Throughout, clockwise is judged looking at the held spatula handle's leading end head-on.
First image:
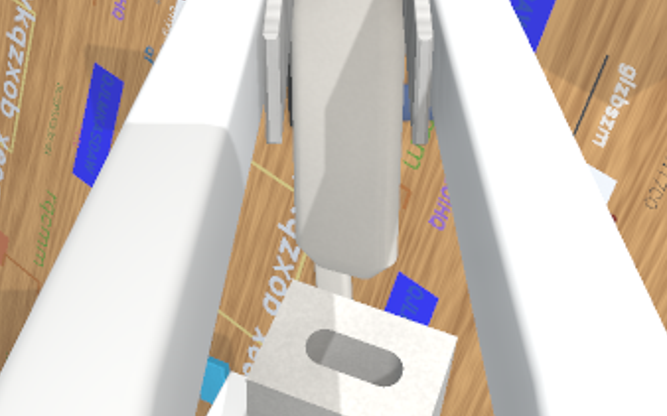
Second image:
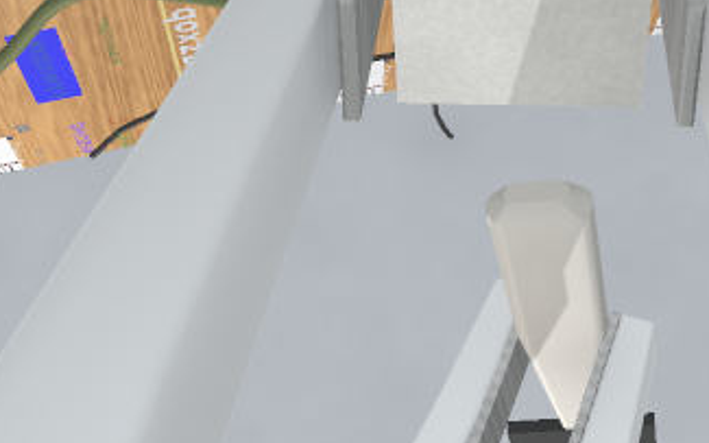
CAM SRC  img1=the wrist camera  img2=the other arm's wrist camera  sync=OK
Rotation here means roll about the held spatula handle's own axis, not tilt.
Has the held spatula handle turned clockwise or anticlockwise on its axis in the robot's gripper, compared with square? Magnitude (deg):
Anticlockwise, 21 degrees

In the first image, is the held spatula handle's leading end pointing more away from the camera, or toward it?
Away

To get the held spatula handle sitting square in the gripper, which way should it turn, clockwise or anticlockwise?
Clockwise
